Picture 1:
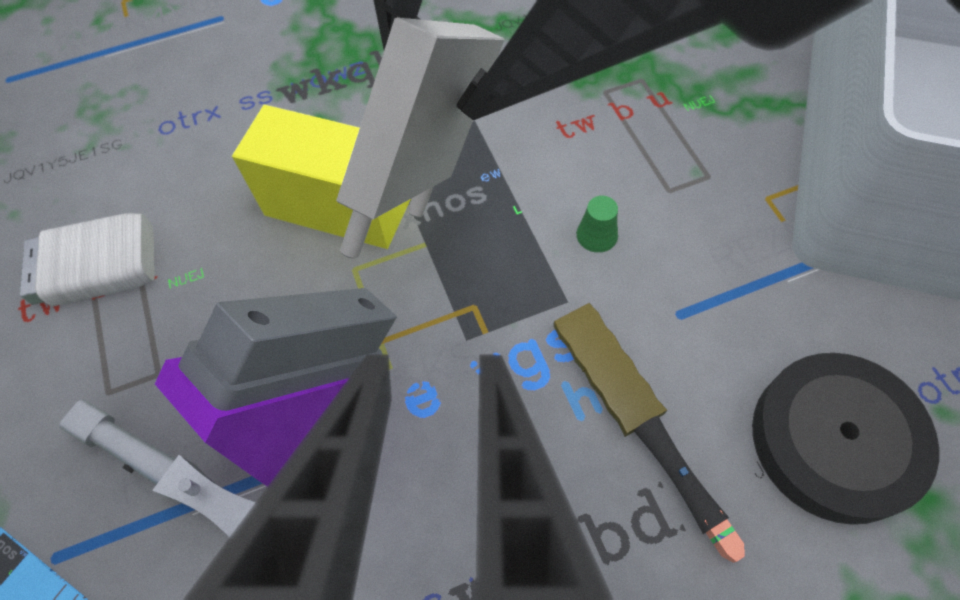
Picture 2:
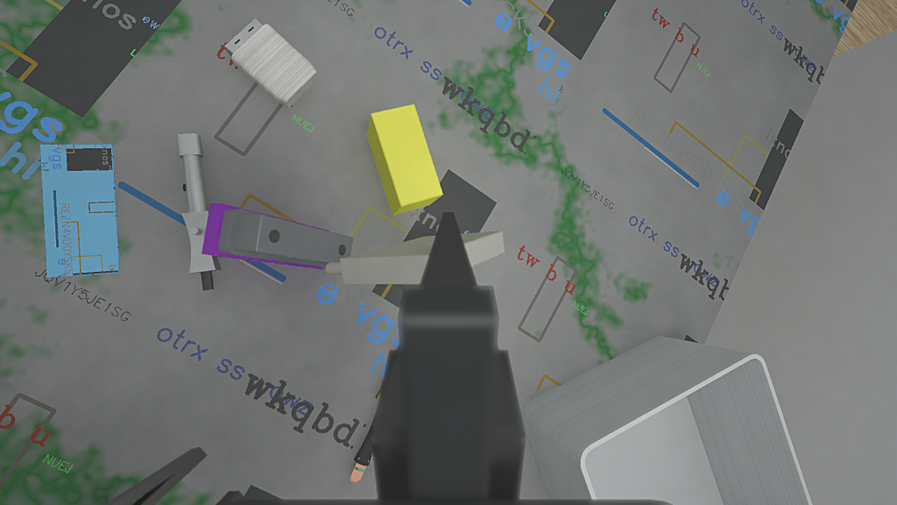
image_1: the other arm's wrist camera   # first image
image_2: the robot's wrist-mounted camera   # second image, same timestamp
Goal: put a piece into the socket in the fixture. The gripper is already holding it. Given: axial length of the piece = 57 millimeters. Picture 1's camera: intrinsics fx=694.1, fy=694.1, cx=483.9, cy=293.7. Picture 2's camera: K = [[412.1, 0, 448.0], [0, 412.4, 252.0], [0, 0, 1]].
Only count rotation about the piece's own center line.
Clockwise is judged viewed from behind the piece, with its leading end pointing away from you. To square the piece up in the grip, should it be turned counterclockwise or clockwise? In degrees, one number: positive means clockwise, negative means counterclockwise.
-11
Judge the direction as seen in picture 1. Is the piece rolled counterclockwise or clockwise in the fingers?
clockwise
